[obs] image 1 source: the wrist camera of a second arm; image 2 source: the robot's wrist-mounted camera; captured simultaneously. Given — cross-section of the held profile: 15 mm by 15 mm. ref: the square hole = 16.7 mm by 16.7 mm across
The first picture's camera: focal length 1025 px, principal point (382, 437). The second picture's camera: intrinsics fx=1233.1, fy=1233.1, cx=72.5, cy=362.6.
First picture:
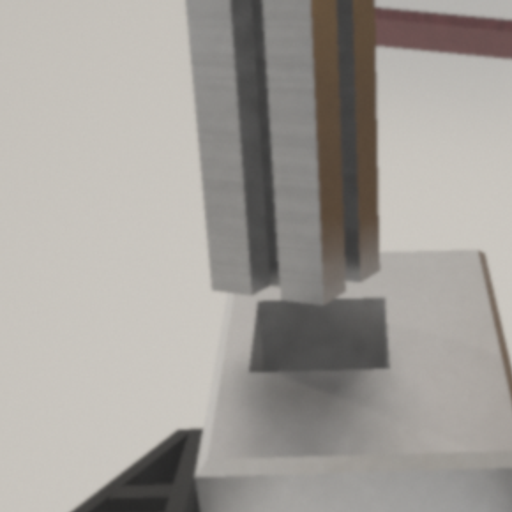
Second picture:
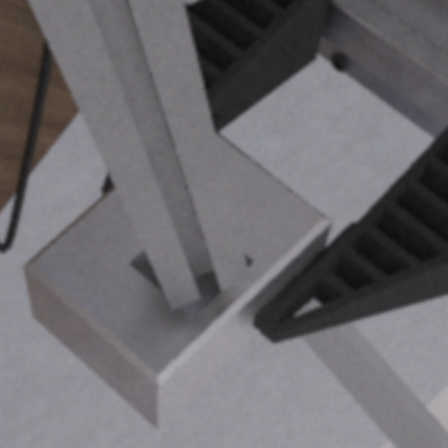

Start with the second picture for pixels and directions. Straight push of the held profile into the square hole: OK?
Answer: No. Swing the held profile's rear end 8 degrees right and 10 degrees farther from the camera, pivoting on its leading end. Turn it 27 degrees counterclockwise, as seen from its rear end. Move the held profile 1 mm left and 3 mm farther from the camera. Then guide it straight in.
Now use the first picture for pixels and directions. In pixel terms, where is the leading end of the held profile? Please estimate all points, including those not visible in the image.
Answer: (298, 280)
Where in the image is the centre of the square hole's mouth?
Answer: (320, 333)
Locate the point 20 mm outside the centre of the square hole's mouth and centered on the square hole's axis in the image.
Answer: (311, 181)
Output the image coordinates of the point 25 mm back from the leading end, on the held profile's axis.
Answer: (286, 62)
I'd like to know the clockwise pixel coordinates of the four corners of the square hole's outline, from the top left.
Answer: (257, 300), (385, 297), (390, 368), (248, 372)
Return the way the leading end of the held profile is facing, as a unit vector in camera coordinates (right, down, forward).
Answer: [0.02, 0.90, 0.43]
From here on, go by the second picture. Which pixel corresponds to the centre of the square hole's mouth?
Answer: (191, 262)
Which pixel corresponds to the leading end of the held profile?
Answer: (196, 258)
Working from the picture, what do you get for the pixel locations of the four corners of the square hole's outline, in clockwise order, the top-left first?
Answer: (128, 263), (189, 208), (254, 261), (193, 318)
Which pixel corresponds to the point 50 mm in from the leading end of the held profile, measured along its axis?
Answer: (156, 144)
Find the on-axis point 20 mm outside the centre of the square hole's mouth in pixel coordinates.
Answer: (195, 207)
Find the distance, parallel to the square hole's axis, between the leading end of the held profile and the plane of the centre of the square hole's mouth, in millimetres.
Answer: 7 mm
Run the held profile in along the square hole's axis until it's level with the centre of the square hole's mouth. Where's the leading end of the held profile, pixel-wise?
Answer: (195, 275)
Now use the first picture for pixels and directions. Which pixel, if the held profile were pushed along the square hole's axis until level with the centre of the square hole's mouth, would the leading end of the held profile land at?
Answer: (301, 327)
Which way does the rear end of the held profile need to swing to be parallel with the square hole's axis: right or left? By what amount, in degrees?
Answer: left, 1 degree
